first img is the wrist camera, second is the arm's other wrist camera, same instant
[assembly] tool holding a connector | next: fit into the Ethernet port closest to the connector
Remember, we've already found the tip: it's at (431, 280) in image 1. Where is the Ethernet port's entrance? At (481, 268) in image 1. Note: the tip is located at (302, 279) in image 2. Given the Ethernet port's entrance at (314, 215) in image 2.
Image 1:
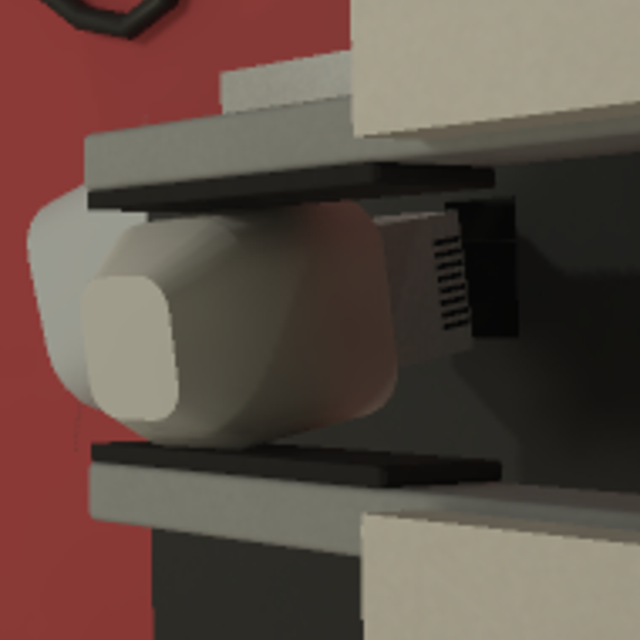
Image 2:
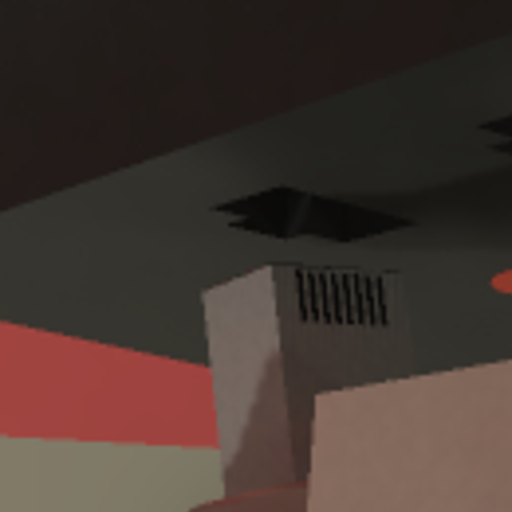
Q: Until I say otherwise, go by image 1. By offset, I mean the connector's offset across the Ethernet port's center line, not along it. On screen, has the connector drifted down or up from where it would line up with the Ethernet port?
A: Down
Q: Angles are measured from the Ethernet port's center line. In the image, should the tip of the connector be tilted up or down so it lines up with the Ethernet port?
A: down
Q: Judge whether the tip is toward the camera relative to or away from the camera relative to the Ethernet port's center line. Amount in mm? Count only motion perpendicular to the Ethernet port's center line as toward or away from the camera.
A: Away, 1.7 mm
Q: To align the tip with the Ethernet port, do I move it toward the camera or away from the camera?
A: Toward
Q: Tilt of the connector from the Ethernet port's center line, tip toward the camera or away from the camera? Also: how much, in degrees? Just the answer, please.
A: Away, 6°
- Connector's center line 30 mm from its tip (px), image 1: (191, 334)
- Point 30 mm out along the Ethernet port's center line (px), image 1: (212, 265)
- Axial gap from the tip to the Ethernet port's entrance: 3.9 mm
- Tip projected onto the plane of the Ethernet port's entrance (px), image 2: (306, 223)
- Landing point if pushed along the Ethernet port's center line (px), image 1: (463, 280)
